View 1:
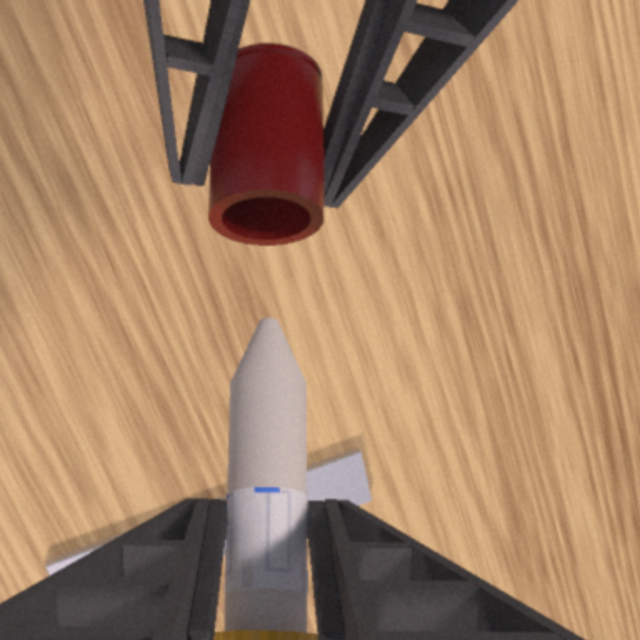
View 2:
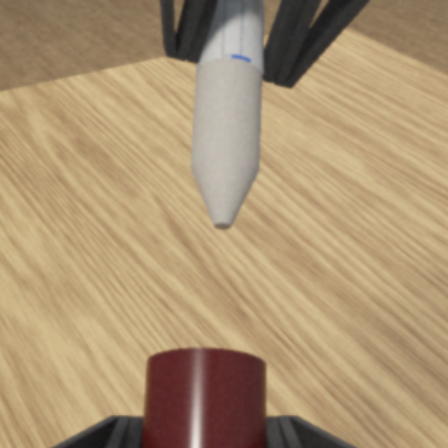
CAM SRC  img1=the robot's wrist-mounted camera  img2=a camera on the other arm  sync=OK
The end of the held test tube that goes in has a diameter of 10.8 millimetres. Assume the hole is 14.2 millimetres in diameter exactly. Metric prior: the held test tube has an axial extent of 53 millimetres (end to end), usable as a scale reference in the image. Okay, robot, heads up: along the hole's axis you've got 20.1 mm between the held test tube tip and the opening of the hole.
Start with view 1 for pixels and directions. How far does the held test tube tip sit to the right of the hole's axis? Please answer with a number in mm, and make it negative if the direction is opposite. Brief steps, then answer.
Tip at x=268, y=321, hole at x=266, y=219
Gap along the axis ≈ 20.1 mm
Pushed straight in, it lands at x=269, y=197
Its miss has a component of 3.3 px to the right
Scale that way ≈ 6.47 px/mm
Offset = 3.3 / 6.47 = 0.5 mm
=> 0.5
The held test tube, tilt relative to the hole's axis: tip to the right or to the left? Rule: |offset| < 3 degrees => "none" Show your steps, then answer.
Tip at x=268, y=321
30 mm back along its center line: x=266, y=527
If it were straight, that would be at x=267, y=529
The difference has a component of 0.4 px to the left
At about 7.48 px/mm, that's 0.4 / 7.48 = 0.1 mm
Its tail end leans asin(0.1 / 30) = 0° that way
=> none
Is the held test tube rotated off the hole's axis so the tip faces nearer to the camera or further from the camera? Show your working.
If it were straight, the held test tube would be seen about 68° from end-on
It's seen about 66° from end-on
Its tail end leans 68 - 66 = 2° nearer to the camera, so its tip points further from the camera
=> further
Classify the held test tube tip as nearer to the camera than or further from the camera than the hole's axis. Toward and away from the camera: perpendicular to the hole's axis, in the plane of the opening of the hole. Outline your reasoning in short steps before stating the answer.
View 1: tip at x=268, y=321, hole at x=266, y=219
View 2: tip at x=222, y=226, hole at x=206, y=364
Let g be the gap along the axis, d the offset away from view 1's camera, and s the offset to the right in view 1
s ≈ 0.5 mm
In view 1 it looks 14.5 mm out along the axis: 0.88 g + 0.47 d = 14.5
In view 2 it looks 21.2 mm out along the axis: 0.96 g - 0.25 d + 0.09 s = 21.2
Solving: g = 20.2 mm, d = -7.0 mm
=> nearer
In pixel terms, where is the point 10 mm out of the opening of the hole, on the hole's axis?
x=265, y=277
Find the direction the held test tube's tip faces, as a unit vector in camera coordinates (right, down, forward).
[0.02, -0.94, 0.33]
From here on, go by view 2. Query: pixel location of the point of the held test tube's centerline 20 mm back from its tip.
x=227, y=110
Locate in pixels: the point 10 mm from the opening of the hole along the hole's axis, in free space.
x=208, y=303
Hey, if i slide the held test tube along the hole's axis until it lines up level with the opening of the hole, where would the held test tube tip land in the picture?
x=219, y=352
